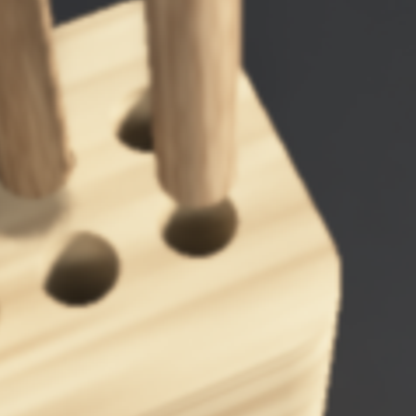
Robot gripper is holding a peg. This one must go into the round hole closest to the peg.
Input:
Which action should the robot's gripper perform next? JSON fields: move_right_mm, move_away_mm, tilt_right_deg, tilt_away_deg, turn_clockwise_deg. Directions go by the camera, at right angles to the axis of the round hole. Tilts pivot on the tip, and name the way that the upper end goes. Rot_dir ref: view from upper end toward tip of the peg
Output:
{"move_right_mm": 0.0, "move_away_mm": -0.1, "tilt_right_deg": 0, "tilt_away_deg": 0, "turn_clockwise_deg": 0}

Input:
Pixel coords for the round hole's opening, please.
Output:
(197, 220)

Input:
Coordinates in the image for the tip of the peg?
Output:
(196, 170)

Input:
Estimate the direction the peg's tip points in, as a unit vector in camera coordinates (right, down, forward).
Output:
[0.02, 0.59, 0.81]

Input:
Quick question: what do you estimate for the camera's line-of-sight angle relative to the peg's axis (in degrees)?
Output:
28°

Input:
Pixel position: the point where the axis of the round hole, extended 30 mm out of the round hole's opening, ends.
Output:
(193, 85)

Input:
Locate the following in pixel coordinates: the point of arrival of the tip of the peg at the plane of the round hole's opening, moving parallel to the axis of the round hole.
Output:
(198, 220)

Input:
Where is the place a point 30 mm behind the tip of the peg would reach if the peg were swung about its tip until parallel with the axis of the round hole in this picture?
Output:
(192, 17)
